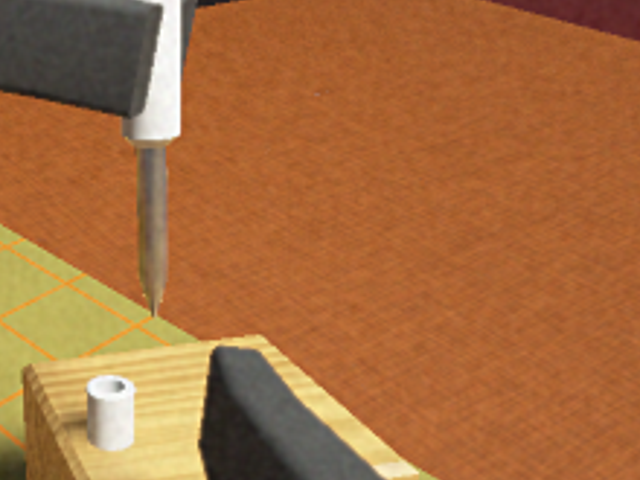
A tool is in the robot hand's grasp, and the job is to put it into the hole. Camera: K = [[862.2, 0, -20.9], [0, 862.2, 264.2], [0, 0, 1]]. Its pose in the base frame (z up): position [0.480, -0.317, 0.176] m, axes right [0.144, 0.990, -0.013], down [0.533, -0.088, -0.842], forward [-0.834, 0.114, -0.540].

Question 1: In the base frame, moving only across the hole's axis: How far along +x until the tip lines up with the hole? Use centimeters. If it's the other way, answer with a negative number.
-0.10
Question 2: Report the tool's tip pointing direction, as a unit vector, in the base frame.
[0.23, 0.04, -0.97]
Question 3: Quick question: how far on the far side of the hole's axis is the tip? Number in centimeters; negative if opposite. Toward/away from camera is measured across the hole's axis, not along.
0.16
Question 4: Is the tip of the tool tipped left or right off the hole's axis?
Right
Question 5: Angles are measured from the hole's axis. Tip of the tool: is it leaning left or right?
Right.
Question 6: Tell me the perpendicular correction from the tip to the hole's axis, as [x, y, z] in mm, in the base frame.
[-1.0, -8.4, -0.3]
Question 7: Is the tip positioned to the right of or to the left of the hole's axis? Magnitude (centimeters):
0.83 cm right
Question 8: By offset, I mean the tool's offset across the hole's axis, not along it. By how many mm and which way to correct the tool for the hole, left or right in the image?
8.3 mm left
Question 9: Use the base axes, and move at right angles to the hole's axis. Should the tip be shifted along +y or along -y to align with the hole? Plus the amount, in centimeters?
0.84 cm -y
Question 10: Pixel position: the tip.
[153, 317]
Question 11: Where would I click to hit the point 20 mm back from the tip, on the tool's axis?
[152, 218]
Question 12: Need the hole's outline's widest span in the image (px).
30
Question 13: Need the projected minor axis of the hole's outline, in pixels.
14
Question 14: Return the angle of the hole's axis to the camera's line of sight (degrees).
61
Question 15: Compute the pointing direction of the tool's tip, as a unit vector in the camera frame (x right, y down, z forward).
[0.08, 0.94, 0.34]
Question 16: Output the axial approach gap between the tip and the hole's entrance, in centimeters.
1.46
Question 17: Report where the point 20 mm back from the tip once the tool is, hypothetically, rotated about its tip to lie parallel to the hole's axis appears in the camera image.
[156, 218]
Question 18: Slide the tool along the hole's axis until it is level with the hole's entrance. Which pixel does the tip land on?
[152, 383]
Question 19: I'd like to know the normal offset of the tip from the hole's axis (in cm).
0.84
